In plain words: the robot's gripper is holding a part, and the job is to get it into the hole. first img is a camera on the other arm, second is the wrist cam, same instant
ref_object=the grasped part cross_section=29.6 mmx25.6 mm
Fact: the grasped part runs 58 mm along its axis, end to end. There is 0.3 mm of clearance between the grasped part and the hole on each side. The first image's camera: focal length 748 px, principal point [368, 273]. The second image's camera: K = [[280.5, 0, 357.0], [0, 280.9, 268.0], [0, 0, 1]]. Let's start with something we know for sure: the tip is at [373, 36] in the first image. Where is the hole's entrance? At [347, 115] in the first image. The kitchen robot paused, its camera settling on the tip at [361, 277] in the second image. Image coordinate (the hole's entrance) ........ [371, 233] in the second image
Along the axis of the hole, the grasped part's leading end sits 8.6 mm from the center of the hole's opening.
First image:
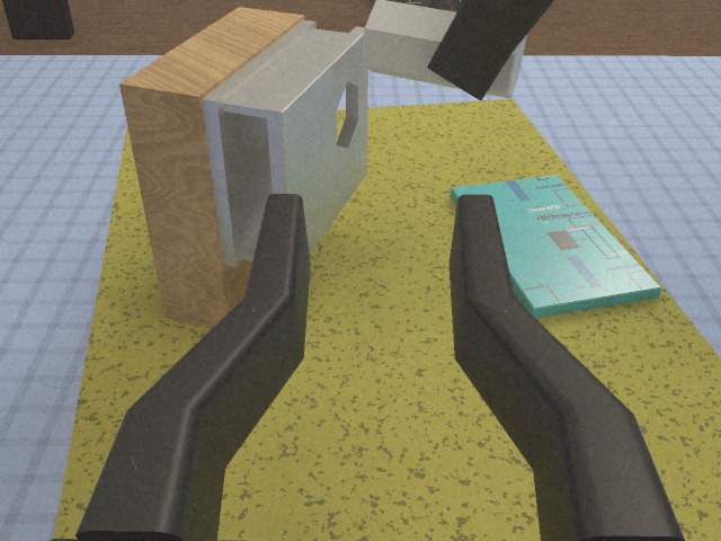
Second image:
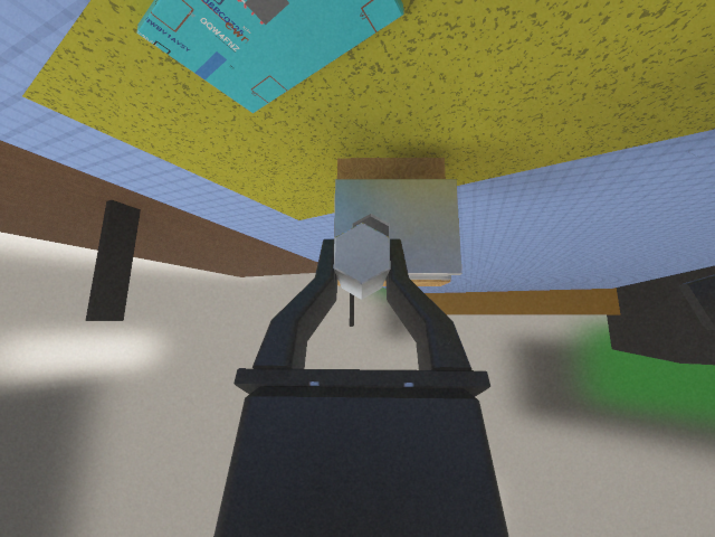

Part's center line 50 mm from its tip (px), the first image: [496, 58]
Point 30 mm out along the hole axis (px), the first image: [416, 126]
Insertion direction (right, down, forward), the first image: [-0.95, -0.20, 0.26]
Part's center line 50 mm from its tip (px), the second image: [361, 257]
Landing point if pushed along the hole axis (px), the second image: [361, 279]
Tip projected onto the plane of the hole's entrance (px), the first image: [353, 33]
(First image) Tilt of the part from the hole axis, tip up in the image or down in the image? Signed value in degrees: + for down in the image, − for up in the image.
-3
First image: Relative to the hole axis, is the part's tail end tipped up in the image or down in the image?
Down
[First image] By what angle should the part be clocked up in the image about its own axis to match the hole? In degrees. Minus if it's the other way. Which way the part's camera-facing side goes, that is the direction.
0
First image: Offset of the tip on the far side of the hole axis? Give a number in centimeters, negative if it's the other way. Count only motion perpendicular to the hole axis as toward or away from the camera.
-0.69
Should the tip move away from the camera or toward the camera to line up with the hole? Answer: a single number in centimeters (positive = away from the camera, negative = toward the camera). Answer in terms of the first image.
0.69
